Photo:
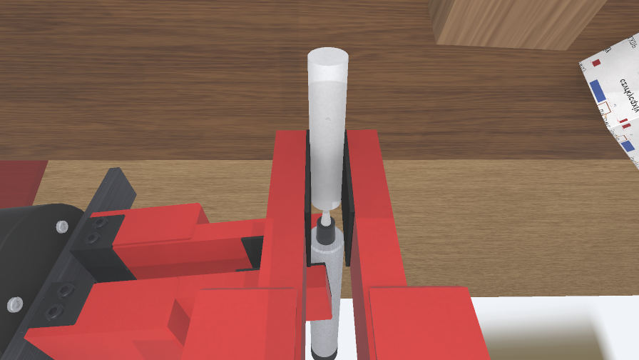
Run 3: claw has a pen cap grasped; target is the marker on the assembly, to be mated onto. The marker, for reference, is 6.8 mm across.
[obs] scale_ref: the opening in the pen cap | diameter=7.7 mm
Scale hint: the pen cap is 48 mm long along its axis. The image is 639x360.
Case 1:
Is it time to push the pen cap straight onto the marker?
Yes. It's lined up and straight, so guide it straight on.
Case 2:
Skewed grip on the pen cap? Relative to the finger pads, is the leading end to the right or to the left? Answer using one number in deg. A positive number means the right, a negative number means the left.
0
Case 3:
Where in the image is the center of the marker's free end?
(326, 211)
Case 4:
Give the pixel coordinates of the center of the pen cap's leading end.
(326, 200)
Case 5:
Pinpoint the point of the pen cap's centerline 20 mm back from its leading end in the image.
(326, 150)
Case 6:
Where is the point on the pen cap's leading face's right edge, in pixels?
(341, 200)
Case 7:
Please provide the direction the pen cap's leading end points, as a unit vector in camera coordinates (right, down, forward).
[0.00, 0.73, 0.69]
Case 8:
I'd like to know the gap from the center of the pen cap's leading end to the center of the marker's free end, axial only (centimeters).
0.49
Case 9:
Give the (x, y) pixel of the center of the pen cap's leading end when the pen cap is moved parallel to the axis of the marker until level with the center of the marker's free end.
(325, 210)
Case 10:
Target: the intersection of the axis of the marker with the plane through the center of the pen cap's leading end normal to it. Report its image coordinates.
(326, 200)
